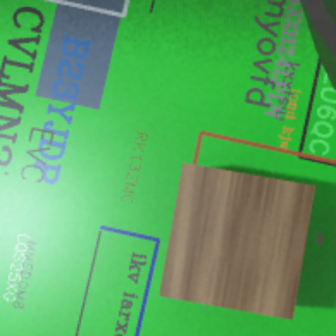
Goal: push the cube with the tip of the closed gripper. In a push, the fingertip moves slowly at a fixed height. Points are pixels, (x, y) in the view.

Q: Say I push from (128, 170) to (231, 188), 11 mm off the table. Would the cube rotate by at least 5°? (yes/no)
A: yes
